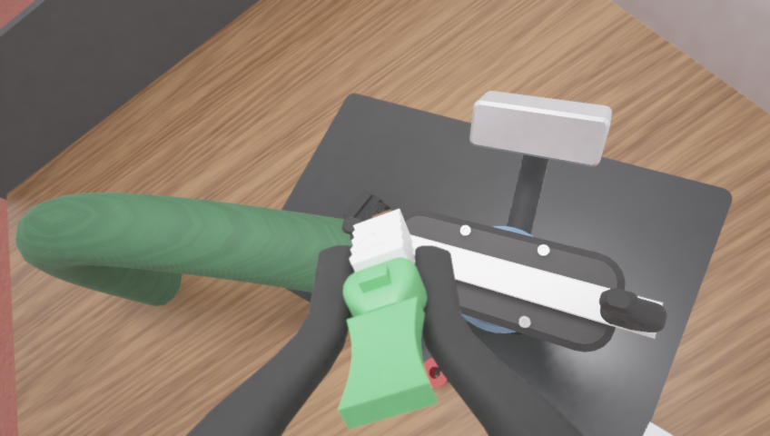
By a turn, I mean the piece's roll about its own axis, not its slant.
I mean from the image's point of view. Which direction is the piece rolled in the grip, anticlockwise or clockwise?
Anticlockwise
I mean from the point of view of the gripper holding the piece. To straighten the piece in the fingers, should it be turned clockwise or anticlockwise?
Clockwise
